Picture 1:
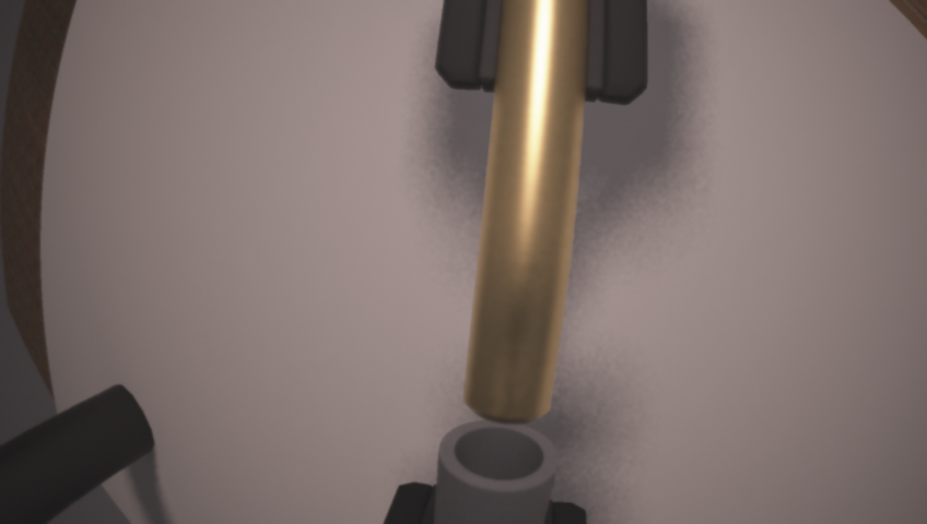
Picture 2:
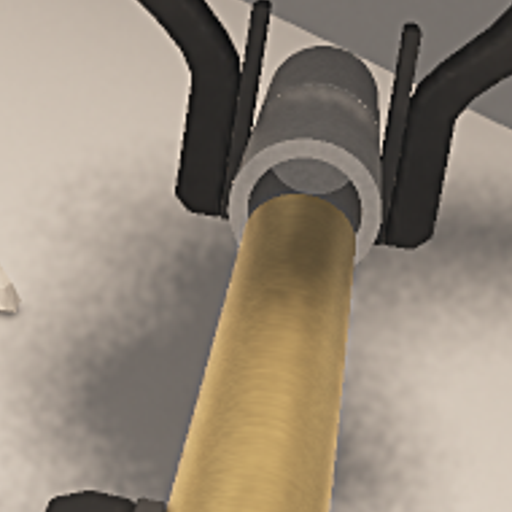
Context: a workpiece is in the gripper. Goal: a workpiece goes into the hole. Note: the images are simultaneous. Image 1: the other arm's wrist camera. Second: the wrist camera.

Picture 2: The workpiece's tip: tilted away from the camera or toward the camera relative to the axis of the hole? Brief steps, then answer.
If it were straight, the workpiece would be seen about 22° from end-on
It's seen about 31° from end-on
Its rear end leans 31 - 22 = 9° away from the camera, so its tip points toward the camera
=> Toward
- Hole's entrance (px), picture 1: (499, 452)
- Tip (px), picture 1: (505, 410)
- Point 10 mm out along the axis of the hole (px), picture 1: (507, 393)
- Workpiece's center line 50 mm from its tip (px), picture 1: (542, 49)
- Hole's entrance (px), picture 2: (304, 212)
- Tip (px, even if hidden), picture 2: (300, 237)
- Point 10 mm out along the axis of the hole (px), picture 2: (298, 245)
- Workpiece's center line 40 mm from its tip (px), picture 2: (252, 494)
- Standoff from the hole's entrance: 7.2 mm
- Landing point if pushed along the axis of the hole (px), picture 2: (304, 213)
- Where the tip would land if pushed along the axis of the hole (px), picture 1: (499, 451)
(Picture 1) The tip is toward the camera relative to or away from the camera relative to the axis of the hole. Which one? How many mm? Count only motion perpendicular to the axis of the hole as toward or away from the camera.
Away, 0.2 mm
